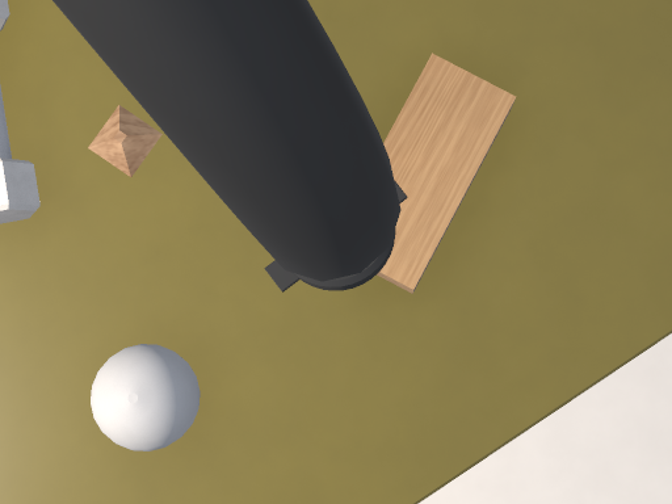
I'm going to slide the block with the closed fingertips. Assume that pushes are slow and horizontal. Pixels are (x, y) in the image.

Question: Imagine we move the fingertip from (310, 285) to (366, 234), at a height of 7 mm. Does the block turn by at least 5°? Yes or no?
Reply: No
